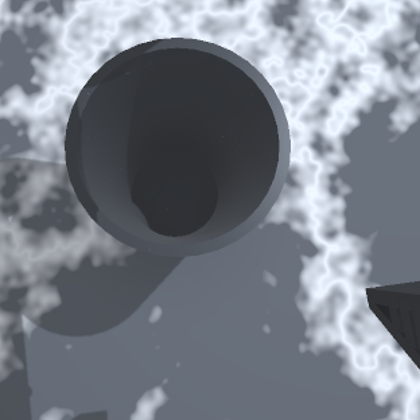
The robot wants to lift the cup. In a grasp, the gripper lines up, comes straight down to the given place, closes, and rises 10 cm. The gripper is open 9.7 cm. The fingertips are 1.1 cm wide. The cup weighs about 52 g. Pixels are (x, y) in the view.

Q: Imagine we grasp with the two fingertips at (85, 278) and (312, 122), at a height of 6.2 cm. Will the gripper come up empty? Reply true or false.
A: false
